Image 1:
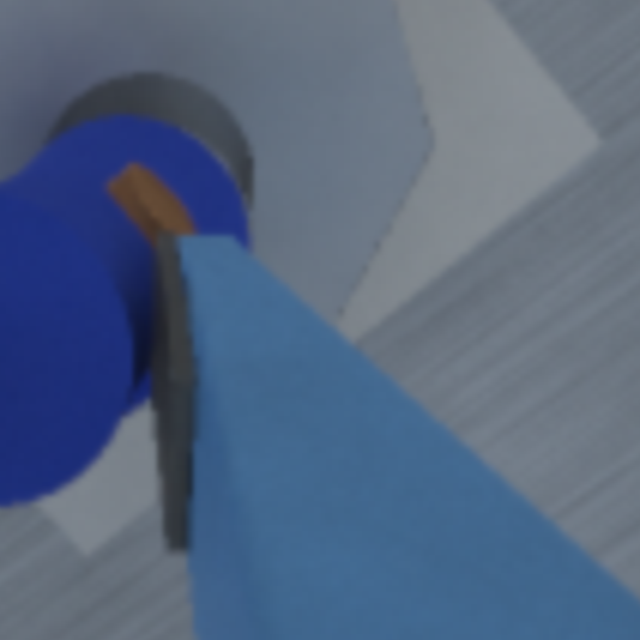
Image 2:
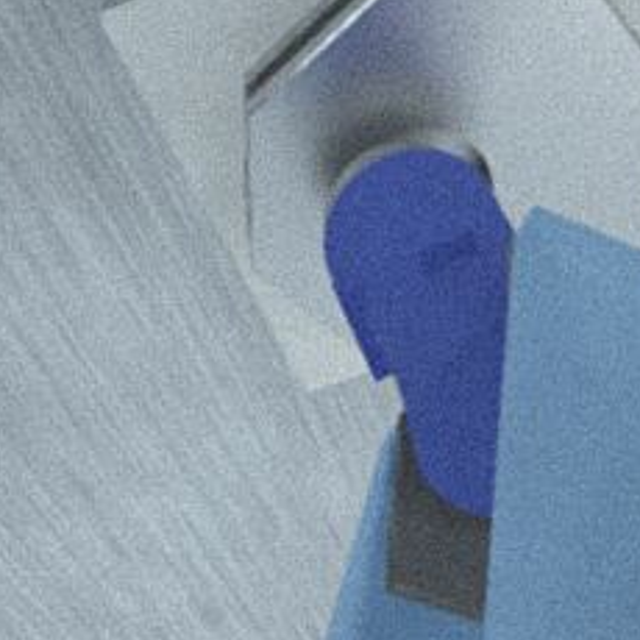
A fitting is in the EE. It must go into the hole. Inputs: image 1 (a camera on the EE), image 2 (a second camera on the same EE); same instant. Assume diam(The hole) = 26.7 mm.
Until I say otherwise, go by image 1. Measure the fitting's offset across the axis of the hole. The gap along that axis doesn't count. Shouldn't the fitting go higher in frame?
Yes
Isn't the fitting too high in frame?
No
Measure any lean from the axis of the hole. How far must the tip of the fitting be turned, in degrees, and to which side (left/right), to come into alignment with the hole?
14 degrees, left
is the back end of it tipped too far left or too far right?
left
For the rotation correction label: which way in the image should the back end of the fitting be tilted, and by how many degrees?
Right, 14°
